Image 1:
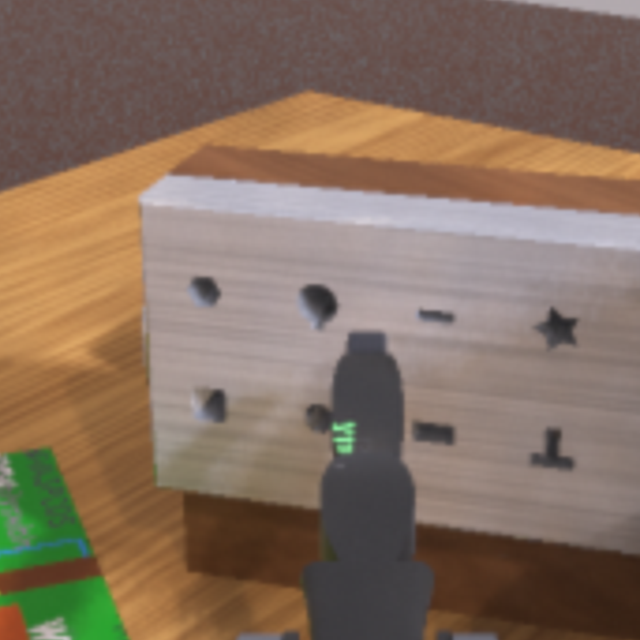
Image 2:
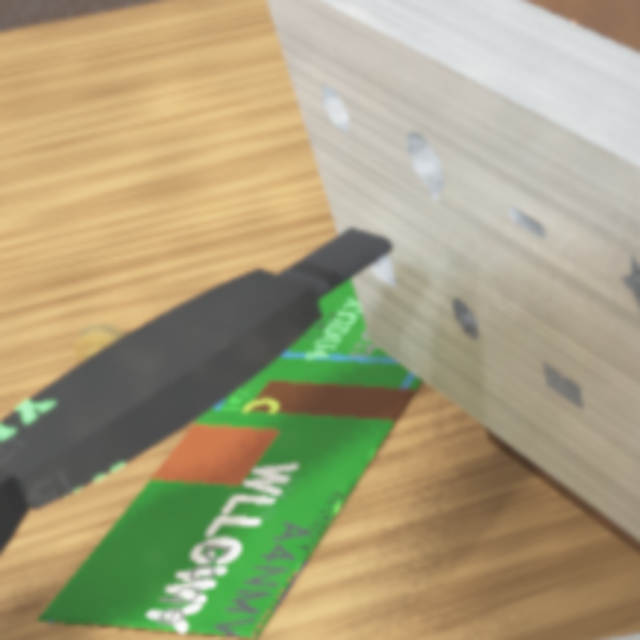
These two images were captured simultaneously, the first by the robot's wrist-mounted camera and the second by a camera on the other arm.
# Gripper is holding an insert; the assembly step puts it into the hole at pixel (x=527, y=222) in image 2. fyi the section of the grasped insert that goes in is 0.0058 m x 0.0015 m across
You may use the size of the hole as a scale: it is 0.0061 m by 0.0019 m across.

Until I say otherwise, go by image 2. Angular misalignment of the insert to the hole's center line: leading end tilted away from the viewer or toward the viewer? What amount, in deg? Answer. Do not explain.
14 degrees away
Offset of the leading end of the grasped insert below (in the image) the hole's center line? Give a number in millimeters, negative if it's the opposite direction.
-4.7
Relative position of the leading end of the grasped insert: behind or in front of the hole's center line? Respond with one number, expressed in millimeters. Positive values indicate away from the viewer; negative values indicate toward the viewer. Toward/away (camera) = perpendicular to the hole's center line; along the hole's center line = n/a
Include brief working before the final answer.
Image 2: leading end at x=371, y=238, hole at x=527, y=222
Image 1: leading end at x=367, y=336, hole at x=435, y=316
Let g be the gap along the axis, d the offset away from image 2's camera, and s the offset downward in image 2
s ≈ -4.7 mm
In image 2 it looks 13.7 mm out along the axis: 0.91 g + 0.42 d + 0.01 s = 13.7
In image 1 it looks 7.7 mm out along the axis: 0.44 g + 0.78 d + 0.44 s = 7.7
Solving: g = 12.6 mm, d = 5.4 mm
Answer: 5.4
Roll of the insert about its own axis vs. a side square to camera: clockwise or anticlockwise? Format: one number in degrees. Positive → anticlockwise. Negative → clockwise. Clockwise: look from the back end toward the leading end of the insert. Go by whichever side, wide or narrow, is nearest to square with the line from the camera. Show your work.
Across its leading end, its midline runs from x=369, y=231 to x=373, y=245
Square to the camera, that would run from x=366, y=232 to x=376, y=245
So it's rolled about 35° clockwise
Answer: -35
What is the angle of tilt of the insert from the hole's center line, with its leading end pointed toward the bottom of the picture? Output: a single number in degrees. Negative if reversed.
-8
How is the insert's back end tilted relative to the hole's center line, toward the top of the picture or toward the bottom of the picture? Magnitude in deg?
8 degrees down
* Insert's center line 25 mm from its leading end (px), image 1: x=367, y=410
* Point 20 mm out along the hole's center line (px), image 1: x=401, y=369
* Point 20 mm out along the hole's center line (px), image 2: x=343, y=309
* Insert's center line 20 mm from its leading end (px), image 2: x=206, y=346
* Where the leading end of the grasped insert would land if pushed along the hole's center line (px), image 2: x=485, y=187
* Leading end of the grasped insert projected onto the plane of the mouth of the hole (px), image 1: x=390, y=304
